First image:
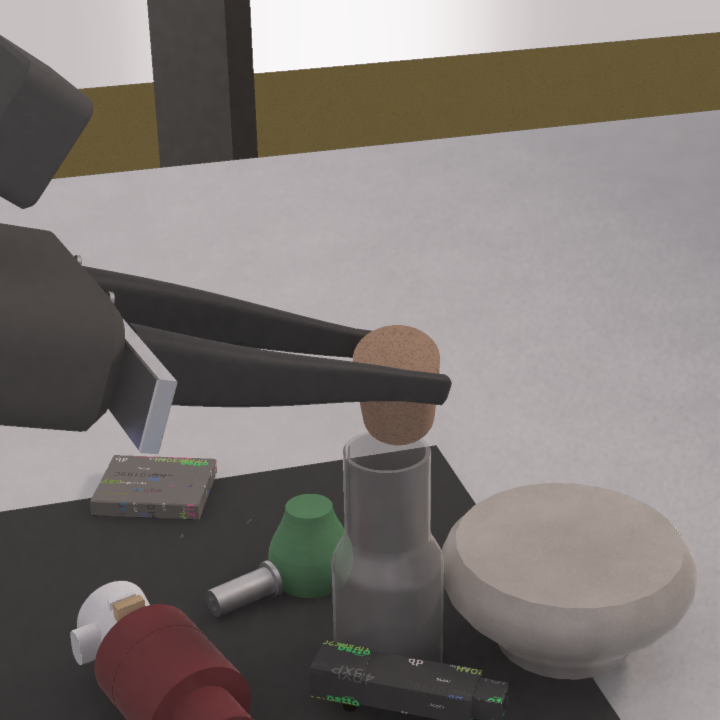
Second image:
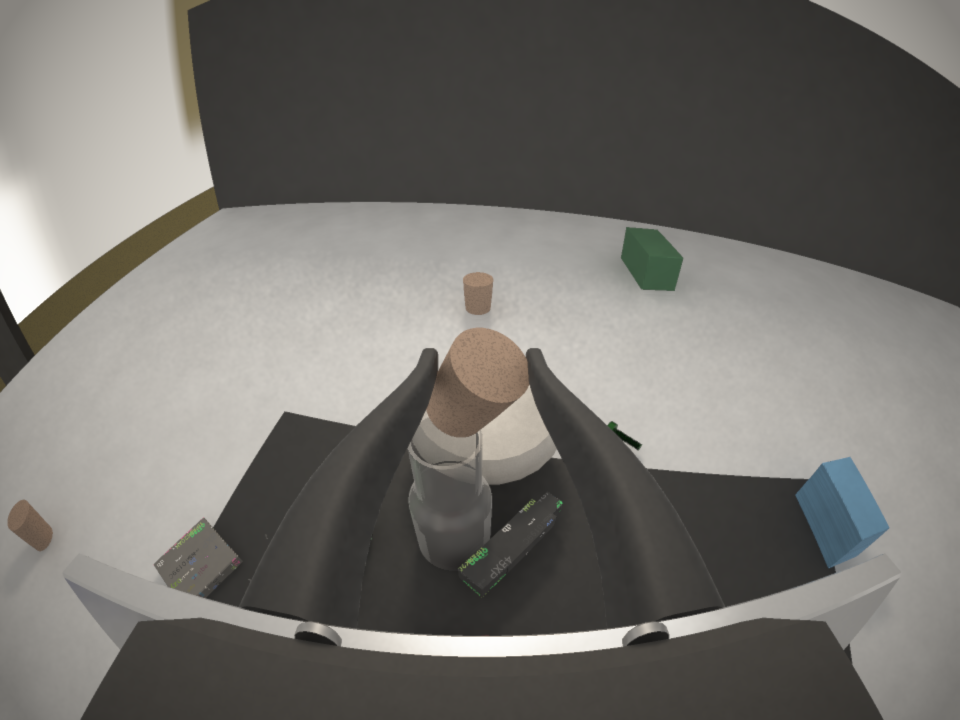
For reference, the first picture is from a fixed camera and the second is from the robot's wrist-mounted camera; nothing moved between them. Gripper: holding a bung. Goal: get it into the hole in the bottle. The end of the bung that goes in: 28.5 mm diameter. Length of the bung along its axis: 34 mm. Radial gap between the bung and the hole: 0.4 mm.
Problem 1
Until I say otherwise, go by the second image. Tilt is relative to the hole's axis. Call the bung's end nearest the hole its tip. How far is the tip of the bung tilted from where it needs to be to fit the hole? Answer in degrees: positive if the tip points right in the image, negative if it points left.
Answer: -22°

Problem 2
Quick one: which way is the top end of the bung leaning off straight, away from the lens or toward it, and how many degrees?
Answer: Toward the lens, 17°

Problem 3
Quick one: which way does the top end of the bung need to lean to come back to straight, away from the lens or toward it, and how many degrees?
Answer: Away from the lens, 17°

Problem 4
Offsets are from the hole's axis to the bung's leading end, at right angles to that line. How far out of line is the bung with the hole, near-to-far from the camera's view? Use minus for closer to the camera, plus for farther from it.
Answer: +1.6 mm

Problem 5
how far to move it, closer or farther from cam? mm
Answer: closer, 1.6 mm

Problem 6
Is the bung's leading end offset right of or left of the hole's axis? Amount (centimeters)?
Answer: 0.56 cm right

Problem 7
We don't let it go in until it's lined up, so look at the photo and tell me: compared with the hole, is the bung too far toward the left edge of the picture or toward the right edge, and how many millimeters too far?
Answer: Toward the right edge, 5.6 mm
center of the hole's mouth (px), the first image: (386, 450)
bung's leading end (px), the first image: (398, 415)
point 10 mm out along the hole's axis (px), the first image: (386, 426)
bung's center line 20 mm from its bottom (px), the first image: (397, 383)
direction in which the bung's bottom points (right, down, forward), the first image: [0.05, 0.60, 0.80]
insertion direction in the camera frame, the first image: [0.02, 0.90, 0.44]
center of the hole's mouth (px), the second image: (444, 438)
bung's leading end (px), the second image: (456, 407)
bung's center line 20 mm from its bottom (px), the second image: (475, 383)
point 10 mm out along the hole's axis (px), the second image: (443, 423)
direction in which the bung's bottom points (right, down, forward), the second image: [-0.41, 0.53, 0.74]
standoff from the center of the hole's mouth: 1.68 cm
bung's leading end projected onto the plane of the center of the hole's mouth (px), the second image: (457, 434)
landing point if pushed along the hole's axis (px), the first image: (398, 455)
